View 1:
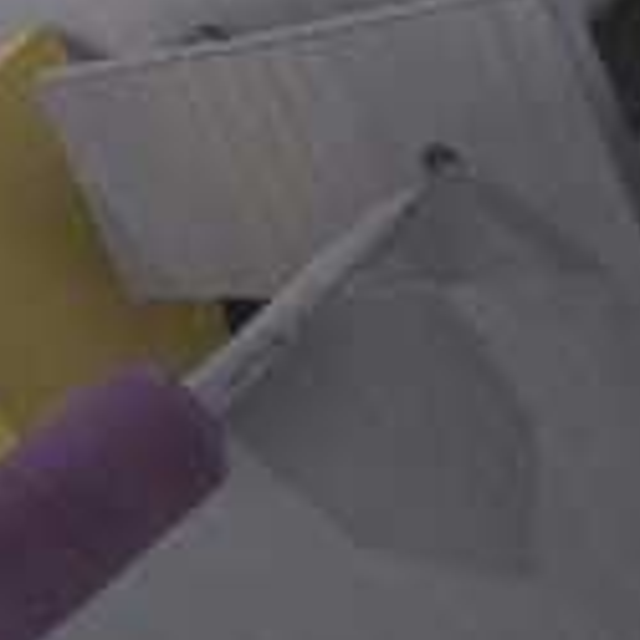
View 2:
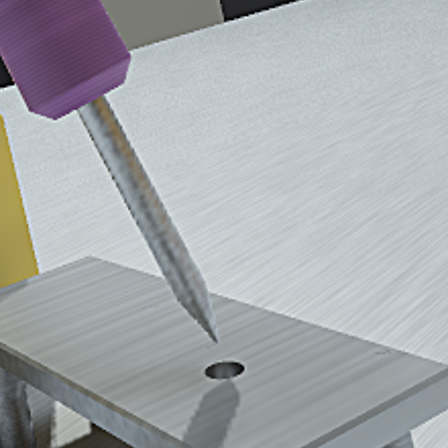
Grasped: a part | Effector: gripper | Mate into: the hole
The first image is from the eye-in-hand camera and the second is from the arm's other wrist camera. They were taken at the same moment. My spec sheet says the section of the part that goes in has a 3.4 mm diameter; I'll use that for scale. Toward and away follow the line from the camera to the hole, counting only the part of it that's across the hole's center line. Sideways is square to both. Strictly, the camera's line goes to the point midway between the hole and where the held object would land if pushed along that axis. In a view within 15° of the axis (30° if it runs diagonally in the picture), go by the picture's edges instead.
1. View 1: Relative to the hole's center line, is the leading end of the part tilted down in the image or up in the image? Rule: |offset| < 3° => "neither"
up
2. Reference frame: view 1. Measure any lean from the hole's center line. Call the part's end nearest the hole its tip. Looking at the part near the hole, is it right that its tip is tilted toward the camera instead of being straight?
Yes
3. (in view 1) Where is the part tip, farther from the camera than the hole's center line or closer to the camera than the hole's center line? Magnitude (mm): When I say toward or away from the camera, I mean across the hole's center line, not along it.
closer, 0.1 mm
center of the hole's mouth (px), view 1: [442, 165]
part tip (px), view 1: [424, 184]
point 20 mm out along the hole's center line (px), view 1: [285, 298]
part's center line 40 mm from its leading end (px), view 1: [41, 532]
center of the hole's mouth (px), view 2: [224, 370]
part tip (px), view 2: [217, 341]
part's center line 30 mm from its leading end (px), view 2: [71, 66]
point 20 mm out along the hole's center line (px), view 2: [178, 164]
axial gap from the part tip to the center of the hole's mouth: 2.8 mm
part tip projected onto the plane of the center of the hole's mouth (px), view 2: [224, 370]
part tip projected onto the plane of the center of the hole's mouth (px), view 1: [444, 167]
